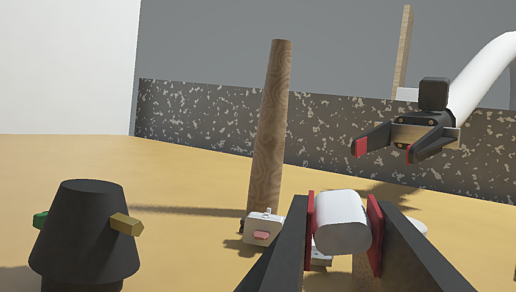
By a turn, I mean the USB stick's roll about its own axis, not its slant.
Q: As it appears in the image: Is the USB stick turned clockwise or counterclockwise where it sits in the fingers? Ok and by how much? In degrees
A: 10° counterclockwise
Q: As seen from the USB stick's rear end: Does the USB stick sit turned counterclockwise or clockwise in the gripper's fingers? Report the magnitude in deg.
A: 10° counterclockwise
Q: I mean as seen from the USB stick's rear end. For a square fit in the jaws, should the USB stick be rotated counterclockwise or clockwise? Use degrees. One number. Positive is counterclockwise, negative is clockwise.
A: -10
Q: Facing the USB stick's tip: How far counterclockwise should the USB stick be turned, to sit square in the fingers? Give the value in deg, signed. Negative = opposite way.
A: 10
